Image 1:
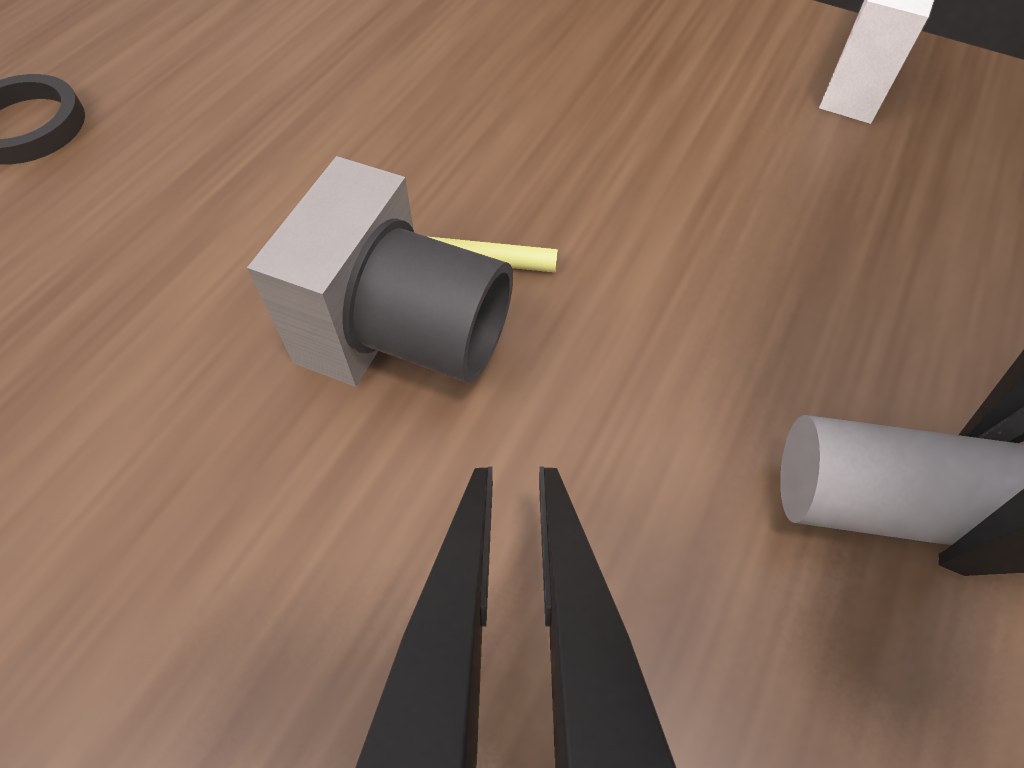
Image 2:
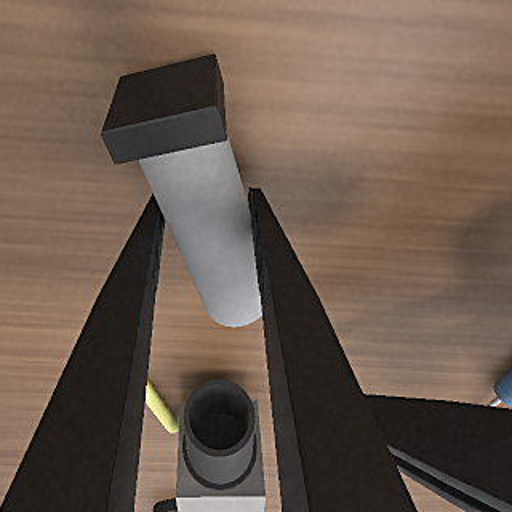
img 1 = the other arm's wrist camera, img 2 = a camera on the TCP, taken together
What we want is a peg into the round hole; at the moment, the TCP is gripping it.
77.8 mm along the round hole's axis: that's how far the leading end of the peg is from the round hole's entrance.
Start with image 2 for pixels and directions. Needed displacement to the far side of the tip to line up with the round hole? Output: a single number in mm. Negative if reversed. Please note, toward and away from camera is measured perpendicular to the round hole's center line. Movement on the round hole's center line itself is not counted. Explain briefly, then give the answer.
Image 2: tip at [237, 293], round hole at [219, 415]
Image 1: tip at [798, 468], round hole at [489, 323]
Let g be the gap along the axis, d the offset away from image 2's camera, and s the offset to the right in image 2
s ≈ 6.7 mm
In image 2 it looks 34.8 mm out along the axis: 0.39 g + 0.92 d - 0.03 s = 34.8
In image 1 it looks 75.4 mm out along the axis: 0.97 g + 0.2 d - 0.15 s = 75.4
Solving: g = 77.7 mm, d = 5.1 mm
Answer: -5.1
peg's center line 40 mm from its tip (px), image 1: [984, 494]
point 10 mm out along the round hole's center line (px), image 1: [527, 336]
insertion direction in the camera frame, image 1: [-0.93, -0.33, 0.19]
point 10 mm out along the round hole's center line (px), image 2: [219, 404]
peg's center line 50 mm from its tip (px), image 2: [198, 186]
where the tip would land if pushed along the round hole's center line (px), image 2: [234, 403]
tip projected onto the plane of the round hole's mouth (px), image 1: [478, 355]
